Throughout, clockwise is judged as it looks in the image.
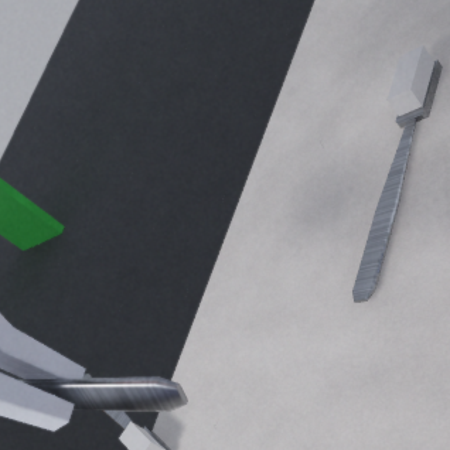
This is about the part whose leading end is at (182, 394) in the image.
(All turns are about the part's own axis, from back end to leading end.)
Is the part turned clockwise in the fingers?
Yes
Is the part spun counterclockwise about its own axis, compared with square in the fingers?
No
